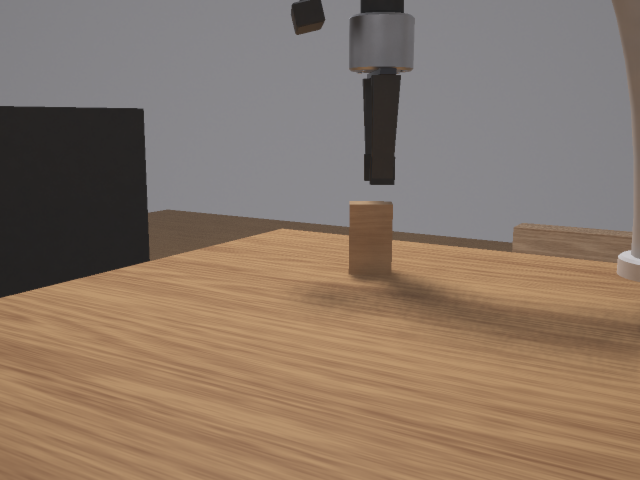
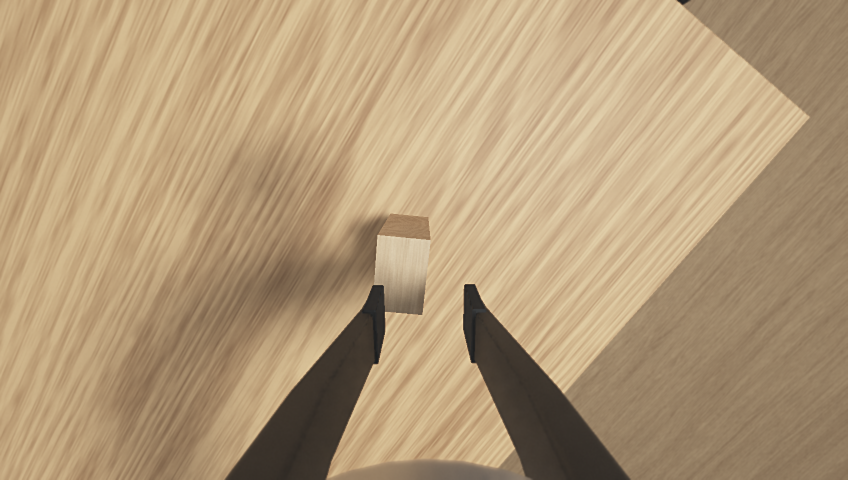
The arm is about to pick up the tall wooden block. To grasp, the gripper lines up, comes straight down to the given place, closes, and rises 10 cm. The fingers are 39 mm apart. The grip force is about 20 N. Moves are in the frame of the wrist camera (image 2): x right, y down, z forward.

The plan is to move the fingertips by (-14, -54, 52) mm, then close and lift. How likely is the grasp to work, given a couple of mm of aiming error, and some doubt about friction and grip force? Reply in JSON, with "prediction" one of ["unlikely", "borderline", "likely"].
{"prediction": "likely"}
